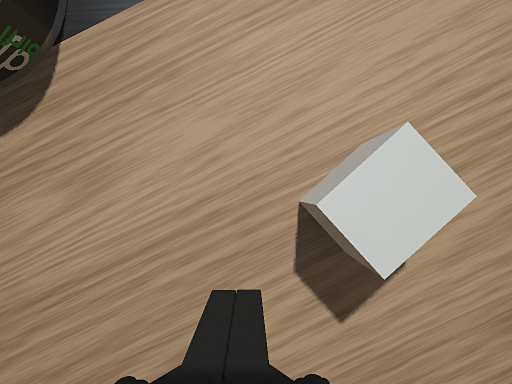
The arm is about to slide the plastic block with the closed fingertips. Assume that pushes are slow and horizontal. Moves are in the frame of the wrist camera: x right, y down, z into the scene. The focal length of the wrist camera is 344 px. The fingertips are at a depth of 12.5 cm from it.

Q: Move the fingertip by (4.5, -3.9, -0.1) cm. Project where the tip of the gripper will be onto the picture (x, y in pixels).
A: (362, 202)

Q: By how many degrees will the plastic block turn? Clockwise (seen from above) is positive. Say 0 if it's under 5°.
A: 0

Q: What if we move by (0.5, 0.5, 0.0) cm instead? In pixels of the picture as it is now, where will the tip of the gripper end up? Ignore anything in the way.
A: (250, 325)

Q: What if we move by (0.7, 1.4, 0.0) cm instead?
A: (257, 348)

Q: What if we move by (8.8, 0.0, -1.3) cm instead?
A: (503, 324)
